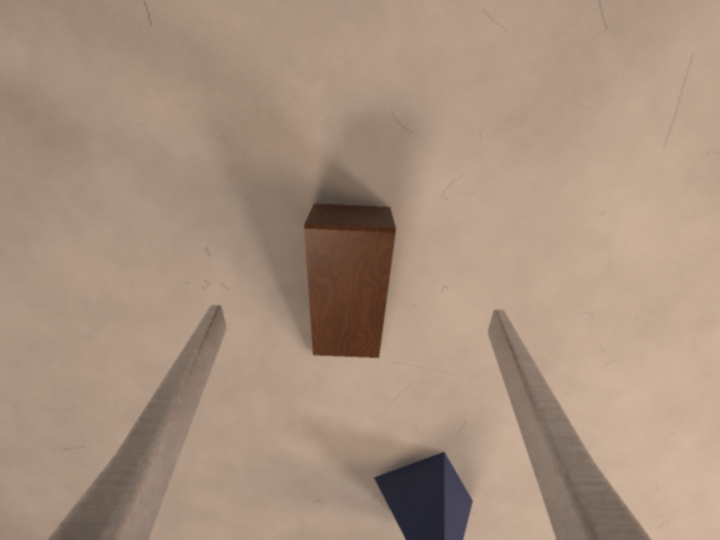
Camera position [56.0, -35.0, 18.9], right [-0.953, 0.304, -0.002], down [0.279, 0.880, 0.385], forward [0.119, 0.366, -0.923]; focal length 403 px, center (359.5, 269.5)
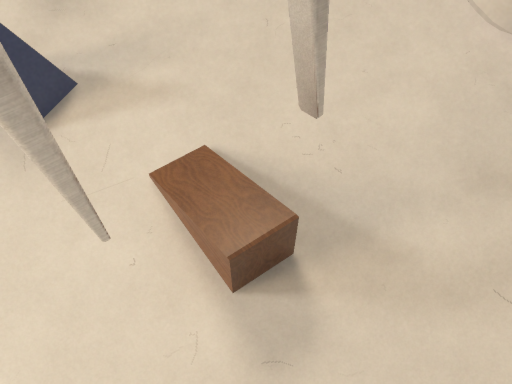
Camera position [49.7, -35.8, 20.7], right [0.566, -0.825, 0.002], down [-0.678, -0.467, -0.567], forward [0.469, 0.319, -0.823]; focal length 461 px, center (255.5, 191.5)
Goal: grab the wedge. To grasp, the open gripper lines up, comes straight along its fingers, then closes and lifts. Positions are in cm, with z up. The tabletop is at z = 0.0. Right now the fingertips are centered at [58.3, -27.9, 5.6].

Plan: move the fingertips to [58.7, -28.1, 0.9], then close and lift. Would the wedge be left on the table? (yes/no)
no
